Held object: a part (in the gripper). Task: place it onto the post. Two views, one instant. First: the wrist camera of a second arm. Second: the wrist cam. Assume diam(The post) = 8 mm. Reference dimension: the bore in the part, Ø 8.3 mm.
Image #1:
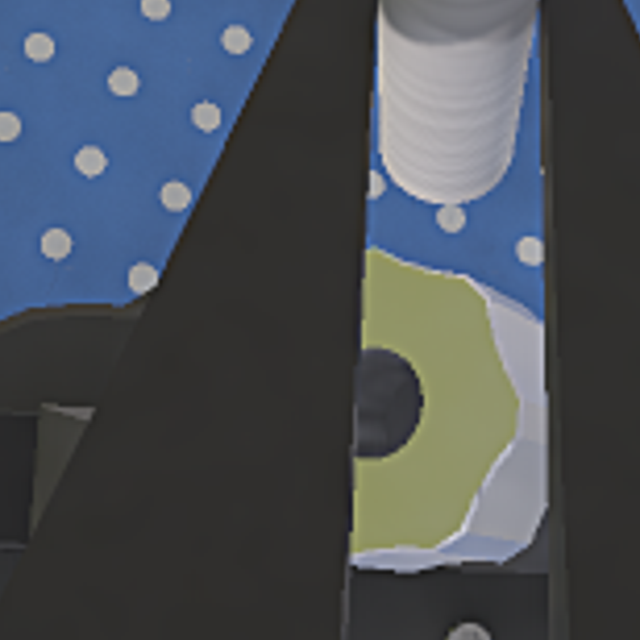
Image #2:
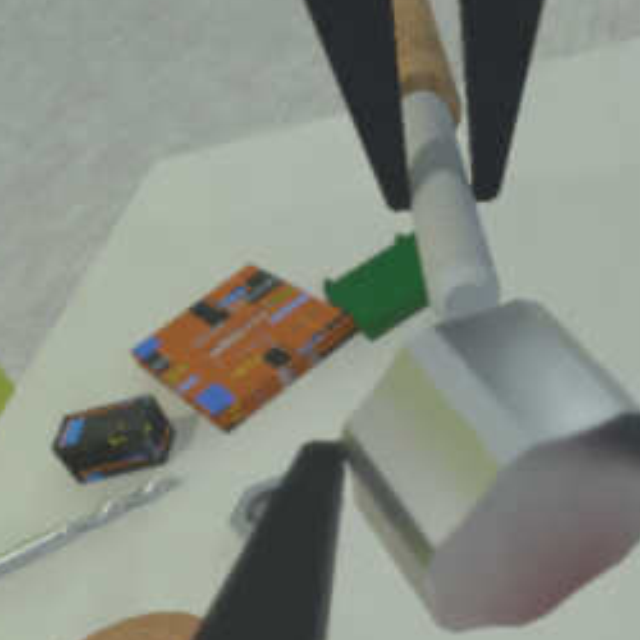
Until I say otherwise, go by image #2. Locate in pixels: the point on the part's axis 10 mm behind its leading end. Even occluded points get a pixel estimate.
(522, 491)
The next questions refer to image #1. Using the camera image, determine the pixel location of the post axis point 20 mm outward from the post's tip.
(436, 257)
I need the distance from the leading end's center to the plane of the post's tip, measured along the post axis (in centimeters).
2.93
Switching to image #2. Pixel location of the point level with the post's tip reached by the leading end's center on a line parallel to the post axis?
(422, 239)
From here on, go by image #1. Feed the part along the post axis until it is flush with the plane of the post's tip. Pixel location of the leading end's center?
(367, 280)
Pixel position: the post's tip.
(445, 150)
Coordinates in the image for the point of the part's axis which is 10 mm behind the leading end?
(421, 418)
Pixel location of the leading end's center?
(371, 403)
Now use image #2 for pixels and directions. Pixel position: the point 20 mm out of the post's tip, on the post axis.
(495, 417)
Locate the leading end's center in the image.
(459, 414)
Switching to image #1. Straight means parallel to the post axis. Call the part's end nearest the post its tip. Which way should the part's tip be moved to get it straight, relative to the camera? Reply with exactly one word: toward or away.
away
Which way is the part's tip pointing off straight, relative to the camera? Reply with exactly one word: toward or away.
toward
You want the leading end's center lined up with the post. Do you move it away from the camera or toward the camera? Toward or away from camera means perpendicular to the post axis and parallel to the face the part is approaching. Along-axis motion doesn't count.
Away
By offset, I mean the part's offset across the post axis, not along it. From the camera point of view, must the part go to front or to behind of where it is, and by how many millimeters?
To behind, 8.4 mm
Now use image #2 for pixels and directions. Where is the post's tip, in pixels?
(467, 303)
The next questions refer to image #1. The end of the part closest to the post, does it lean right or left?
It leans left.
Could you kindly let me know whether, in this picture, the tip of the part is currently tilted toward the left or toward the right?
The tip is tilted toward the left.
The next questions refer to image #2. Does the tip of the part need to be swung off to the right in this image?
Yes.
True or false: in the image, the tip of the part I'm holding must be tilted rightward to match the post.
True
